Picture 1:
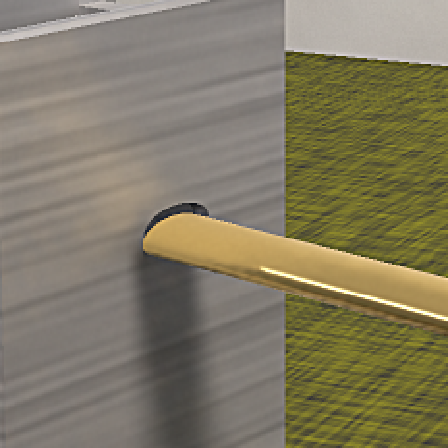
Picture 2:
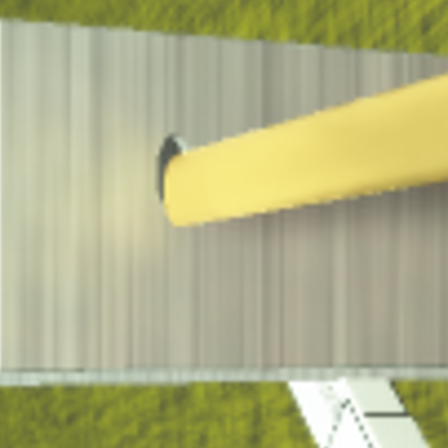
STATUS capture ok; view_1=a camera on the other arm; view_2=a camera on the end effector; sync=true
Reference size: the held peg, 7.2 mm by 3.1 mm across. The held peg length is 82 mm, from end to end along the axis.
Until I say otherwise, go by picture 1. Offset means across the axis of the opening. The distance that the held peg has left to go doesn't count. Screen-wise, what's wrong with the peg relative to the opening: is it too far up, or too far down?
It's too far down on the screen.

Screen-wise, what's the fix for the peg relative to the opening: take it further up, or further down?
Take it further up on the screen.

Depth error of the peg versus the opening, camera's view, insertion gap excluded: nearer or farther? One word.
nearer

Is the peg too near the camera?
Yes
